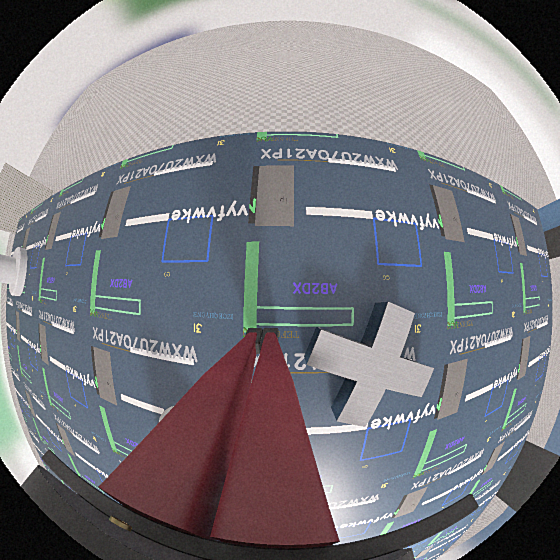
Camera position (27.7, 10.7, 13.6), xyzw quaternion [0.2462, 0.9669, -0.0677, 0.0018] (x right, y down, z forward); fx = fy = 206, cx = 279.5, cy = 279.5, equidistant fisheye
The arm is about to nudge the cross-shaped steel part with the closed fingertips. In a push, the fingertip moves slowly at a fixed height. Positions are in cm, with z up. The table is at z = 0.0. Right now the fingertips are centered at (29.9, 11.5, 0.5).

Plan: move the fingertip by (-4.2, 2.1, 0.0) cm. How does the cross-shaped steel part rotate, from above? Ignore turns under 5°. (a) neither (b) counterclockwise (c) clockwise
c

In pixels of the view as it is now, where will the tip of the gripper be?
(336, 329)

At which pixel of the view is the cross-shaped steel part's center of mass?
(373, 365)
